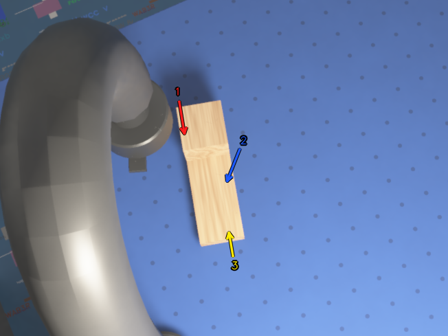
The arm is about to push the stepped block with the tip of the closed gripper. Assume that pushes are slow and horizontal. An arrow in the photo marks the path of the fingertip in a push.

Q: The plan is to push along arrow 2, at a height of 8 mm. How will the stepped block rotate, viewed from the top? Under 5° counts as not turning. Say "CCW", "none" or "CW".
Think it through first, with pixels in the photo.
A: The push goes from [239, 149] to [227, 181].
In the photo, it goes mostly down.
The center of mass is at [208, 158].
The push's line passes right of the center of mass.
Pushing down, right of the center of mass, turns it clockwise.
Answer: CW
